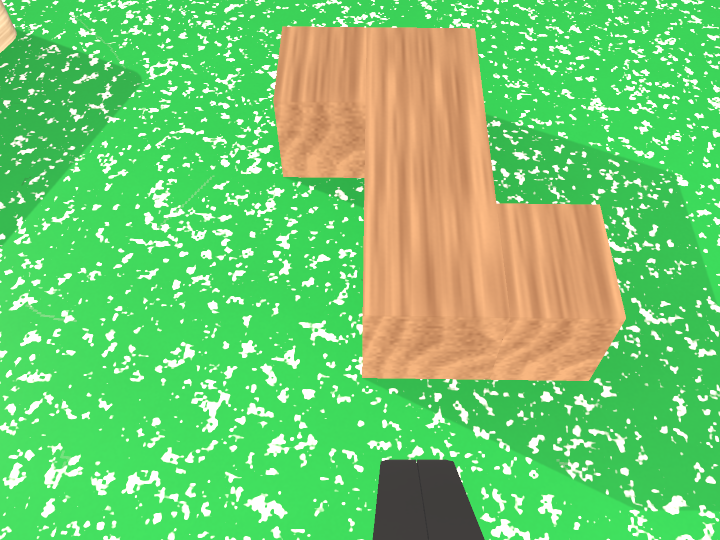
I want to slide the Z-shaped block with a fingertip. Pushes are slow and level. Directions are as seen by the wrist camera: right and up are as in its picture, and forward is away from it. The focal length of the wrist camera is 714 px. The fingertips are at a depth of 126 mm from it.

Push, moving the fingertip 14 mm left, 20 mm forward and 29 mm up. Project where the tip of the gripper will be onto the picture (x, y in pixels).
(340, 297)

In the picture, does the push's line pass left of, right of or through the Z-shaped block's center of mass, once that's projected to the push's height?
Left of it

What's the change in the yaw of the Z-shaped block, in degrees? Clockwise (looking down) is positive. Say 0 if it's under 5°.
7

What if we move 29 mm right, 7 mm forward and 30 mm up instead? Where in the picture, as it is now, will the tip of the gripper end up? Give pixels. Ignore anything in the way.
(566, 294)
